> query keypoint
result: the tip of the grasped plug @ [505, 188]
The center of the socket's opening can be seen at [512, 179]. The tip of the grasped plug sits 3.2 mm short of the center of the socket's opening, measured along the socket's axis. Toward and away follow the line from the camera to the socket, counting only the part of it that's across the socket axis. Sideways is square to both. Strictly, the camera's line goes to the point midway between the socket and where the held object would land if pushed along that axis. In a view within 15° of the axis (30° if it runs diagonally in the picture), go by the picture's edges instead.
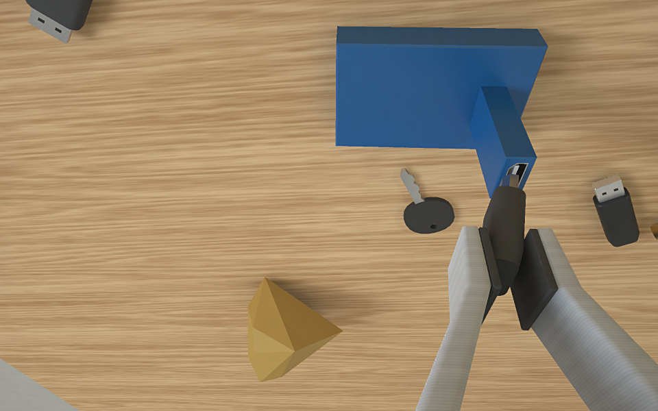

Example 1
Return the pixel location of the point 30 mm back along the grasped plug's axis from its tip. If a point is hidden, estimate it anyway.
[499, 257]
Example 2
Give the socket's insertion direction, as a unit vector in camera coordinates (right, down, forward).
[0.04, -0.73, 0.68]
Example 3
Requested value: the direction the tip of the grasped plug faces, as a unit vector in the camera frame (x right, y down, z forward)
[0.32, -0.68, 0.66]
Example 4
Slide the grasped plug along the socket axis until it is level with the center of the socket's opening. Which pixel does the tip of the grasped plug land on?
[503, 182]
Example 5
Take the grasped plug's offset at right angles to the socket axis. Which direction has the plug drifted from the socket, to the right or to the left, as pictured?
It has drifted to the left.
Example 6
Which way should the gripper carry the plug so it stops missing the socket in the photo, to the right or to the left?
It should carry it to the right.
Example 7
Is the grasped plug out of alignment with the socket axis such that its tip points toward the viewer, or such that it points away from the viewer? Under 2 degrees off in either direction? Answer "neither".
away
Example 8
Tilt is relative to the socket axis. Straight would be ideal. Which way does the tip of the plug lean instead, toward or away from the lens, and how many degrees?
Away from the lens, 9°
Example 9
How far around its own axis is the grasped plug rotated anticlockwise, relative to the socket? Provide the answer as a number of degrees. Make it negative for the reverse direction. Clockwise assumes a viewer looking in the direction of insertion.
0
